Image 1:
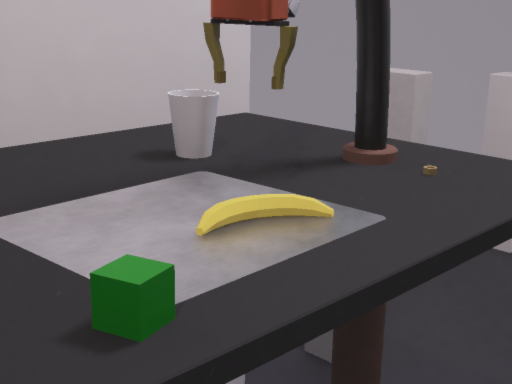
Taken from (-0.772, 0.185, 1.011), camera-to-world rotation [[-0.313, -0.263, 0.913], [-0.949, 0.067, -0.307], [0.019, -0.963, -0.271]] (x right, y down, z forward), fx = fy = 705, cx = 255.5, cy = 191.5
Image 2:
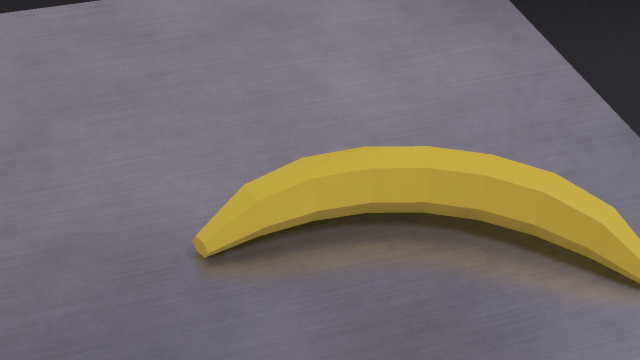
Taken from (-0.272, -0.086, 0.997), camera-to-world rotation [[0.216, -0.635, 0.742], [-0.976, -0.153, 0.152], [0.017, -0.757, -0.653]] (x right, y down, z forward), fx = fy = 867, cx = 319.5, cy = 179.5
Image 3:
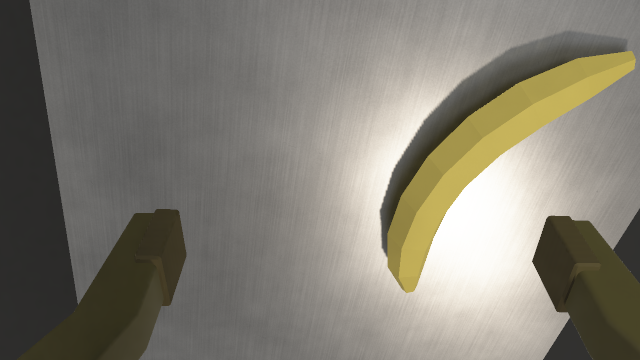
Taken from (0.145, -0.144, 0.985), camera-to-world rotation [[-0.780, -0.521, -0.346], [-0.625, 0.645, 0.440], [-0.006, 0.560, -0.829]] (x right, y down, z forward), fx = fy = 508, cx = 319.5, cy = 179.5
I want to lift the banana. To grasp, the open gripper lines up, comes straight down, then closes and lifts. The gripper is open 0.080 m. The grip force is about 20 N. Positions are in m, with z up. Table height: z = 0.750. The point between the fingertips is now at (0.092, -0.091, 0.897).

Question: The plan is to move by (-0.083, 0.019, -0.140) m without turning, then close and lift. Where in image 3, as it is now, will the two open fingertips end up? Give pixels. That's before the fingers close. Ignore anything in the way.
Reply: (364, 159) and (515, 162)

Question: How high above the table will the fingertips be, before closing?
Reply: 0.007 m

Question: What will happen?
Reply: It's held firmly, and lifts cleanly.
